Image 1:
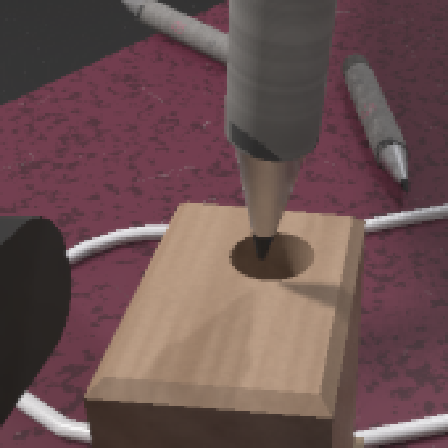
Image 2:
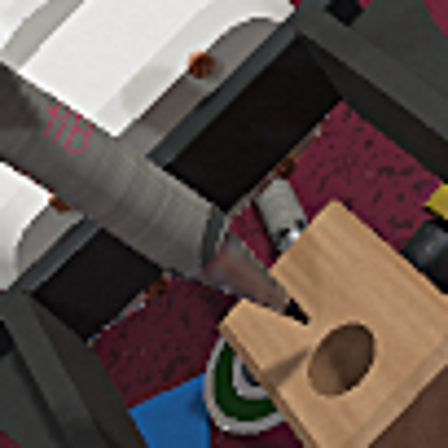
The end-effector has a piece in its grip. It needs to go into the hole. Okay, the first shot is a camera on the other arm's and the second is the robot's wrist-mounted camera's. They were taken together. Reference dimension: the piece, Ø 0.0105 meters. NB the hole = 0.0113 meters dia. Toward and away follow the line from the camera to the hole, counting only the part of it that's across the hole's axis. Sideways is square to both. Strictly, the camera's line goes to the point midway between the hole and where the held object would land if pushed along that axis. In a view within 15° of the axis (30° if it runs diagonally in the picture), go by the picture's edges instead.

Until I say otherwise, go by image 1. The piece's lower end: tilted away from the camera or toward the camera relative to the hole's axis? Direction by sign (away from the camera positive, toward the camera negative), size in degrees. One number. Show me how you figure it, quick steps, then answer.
If it were straight, the piece would be seen about 54° from end-on
It's seen about 44° from end-on
Its top leans 54 - 44 = 10° toward the camera, so its lower end points away from the camera
Answer: 10
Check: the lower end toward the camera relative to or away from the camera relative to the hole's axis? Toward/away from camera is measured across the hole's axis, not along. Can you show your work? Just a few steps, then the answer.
Image 1: lower end at (261, 257), hole at (272, 255)
Image 2: lower end at (307, 321), hole at (341, 359)
Let g be the gap along the axis, d the offset away from image 1's camera, and s the offset to the right in image 1
s ≈ -1.4 mm
In image 1 it looks -0.2 mm out along the axis: 0.81 g + 0.59 d = -0.2
In image 2 it looks 7.1 mm out along the axis: 0.71 g - 0.69 d - 0.09 s = 7.1
Solving: g = 4.1 mm, d = -5.9 mm
Answer: Toward
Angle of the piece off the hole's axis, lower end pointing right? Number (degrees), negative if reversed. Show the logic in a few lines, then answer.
Lower end at (261, 257)
30 mm back along its center line: (278, 60)
If it were straight, that would be at (255, 35)
The difference has a component of 22.3 px right
At about 9.52 px/mm, that's 22.3 / 9.52 = 2.3 mm
Its top leans asin(2.3 / 30) = 4° that way, so its lower end points left
Answer: -4
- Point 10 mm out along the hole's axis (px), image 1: (271, 193)
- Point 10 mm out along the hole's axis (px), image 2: (302, 322)
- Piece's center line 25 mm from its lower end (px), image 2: (174, 227)
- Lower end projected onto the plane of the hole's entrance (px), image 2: (323, 335)
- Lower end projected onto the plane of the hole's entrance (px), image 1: (262, 282)
